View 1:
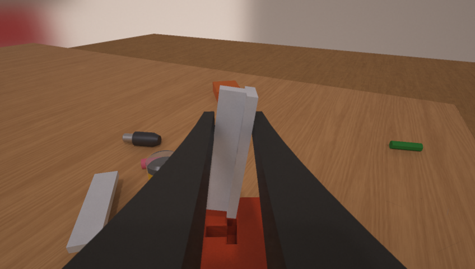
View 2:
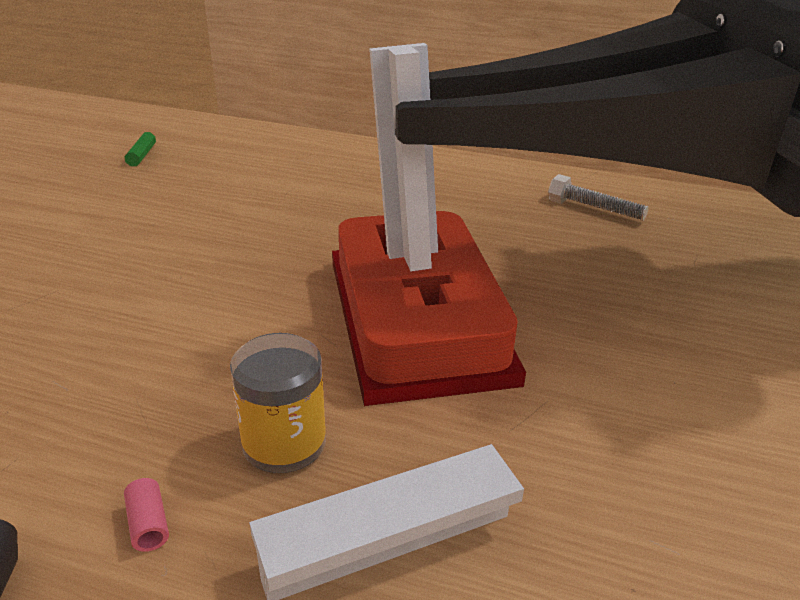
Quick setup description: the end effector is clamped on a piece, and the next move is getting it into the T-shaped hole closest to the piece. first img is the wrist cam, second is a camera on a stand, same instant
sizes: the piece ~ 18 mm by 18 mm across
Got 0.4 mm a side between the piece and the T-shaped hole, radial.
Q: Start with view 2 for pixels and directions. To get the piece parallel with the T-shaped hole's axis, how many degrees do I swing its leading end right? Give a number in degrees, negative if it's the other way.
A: -6
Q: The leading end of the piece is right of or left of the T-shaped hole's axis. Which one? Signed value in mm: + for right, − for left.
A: -5.9
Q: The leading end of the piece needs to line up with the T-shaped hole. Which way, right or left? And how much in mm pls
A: 5.9 mm right
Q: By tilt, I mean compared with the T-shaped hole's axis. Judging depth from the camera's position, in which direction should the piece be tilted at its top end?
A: Toward the camera's position
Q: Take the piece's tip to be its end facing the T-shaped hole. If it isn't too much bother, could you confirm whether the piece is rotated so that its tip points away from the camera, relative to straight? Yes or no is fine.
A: No
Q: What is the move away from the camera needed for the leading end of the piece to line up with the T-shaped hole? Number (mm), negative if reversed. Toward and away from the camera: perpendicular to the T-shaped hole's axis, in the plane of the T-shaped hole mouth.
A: +1.7
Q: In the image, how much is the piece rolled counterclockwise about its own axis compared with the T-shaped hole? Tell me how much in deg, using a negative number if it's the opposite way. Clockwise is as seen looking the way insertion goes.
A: -1
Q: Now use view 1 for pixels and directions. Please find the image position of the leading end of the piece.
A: (220, 206)
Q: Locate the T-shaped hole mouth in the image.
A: (221, 230)
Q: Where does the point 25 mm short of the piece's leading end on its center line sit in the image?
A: (225, 171)
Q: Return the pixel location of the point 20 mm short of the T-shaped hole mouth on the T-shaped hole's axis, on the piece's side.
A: (220, 205)
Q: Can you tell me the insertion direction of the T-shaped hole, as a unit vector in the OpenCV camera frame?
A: [0.00, 0.88, 0.48]
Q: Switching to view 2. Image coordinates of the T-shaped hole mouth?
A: (431, 288)
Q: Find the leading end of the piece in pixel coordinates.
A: (416, 259)
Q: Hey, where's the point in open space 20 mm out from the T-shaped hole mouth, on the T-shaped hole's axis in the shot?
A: (433, 241)
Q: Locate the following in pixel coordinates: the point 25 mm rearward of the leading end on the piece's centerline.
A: (411, 193)
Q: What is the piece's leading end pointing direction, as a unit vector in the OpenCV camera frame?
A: [0.07, 0.88, 0.46]
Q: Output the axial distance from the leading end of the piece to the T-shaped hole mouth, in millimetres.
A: 13.3
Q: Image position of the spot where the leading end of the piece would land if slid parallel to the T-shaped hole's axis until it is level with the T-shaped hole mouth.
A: (414, 290)
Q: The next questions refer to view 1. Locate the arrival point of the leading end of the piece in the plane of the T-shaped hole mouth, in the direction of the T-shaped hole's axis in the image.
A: (221, 222)
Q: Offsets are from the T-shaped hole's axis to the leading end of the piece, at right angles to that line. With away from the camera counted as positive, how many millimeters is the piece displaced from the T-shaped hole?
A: 6.2 mm
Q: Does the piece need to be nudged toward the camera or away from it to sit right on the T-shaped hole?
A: Toward it
